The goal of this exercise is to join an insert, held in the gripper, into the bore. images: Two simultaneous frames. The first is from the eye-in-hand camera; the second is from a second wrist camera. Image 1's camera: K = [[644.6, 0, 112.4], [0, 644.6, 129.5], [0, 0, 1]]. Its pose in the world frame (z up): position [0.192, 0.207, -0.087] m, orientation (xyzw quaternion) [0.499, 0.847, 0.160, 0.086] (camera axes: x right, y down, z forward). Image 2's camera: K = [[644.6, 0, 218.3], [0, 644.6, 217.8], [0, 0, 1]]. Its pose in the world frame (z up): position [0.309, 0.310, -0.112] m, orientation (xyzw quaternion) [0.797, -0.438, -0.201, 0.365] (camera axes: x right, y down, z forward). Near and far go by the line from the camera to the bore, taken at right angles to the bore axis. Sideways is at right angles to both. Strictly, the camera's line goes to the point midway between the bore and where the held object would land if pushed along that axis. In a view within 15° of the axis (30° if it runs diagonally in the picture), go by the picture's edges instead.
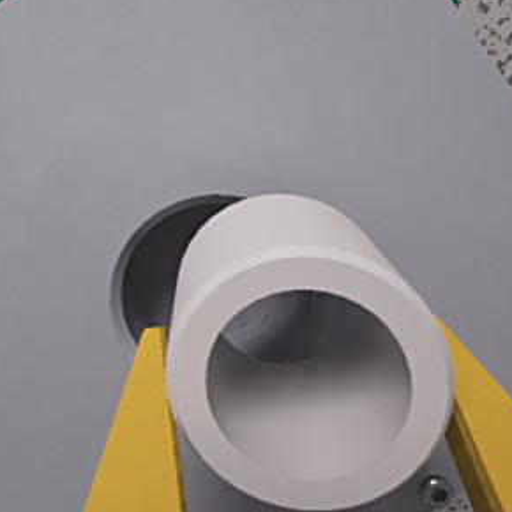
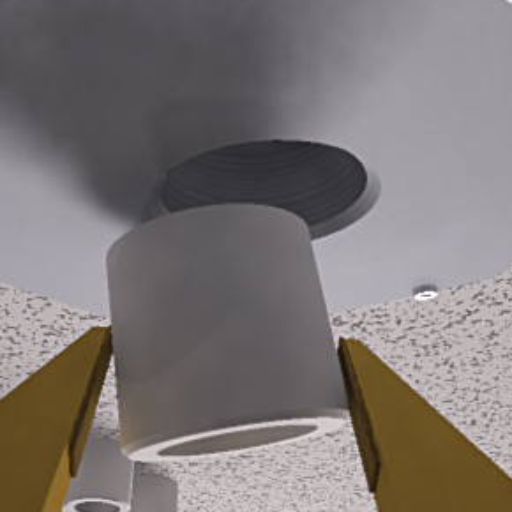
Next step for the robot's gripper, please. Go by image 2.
Tilt the insert's back end 6° left, pivoting on its leading end. Shift the insert 10.0 mm right and 2.9 mm toward the camera. Then guide it straight in.
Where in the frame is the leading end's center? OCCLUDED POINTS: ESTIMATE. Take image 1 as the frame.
[279, 294]
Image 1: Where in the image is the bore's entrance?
[217, 300]
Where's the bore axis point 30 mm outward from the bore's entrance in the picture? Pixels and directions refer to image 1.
[242, 383]
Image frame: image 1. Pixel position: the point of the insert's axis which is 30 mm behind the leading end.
[304, 381]
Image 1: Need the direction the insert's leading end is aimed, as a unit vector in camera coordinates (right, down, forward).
[0.15, -0.11, 0.98]
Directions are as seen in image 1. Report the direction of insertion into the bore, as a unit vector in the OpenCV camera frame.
[0.05, -0.11, 0.99]
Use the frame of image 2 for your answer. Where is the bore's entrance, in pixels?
[264, 203]
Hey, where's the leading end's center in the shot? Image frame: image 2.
[208, 251]
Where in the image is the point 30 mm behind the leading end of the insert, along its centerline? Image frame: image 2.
[236, 433]
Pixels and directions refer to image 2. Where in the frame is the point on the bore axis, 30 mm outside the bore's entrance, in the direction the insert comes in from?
[279, 379]
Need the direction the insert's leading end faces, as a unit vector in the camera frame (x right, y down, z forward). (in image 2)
[-0.15, -0.89, 0.43]
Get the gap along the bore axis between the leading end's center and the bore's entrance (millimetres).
7.1 mm
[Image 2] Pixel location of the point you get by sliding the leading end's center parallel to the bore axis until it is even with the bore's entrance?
[206, 214]
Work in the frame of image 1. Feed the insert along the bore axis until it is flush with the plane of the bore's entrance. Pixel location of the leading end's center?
[271, 280]
